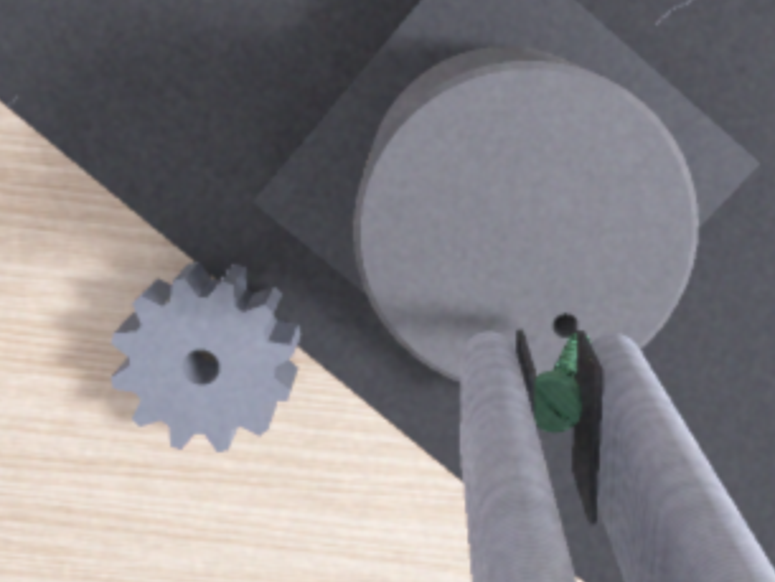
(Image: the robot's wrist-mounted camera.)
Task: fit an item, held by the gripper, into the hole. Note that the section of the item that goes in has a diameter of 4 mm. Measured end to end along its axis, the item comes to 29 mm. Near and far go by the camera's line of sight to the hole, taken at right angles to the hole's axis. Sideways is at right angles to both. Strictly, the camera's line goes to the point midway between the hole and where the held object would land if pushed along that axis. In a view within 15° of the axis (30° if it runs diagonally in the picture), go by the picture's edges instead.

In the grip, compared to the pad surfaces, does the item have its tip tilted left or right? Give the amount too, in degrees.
17 degrees right
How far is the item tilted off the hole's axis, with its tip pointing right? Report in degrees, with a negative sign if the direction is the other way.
13
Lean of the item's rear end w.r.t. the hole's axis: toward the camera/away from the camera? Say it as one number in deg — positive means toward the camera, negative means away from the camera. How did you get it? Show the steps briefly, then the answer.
Tip at (579, 343)
20 mm back along its center line: (561, 383)
If it were straight, that would be at (603, 397)
The difference has a component of 25.9 px toward the camera
At about 6.77 px/mm, that's 25.9 / 6.77 = 3.8 mm
Its rear end leans asin(3.8 / 20) = 11° that way, so its tip points away from the camera
Final answer: 11
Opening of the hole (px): (565, 325)
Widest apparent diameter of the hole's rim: 27 px
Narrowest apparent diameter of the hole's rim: 25 px
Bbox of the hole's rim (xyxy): [552, 313, 578, 338]
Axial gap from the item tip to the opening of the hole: 8.4 mm
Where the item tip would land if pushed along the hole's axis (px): (571, 325)
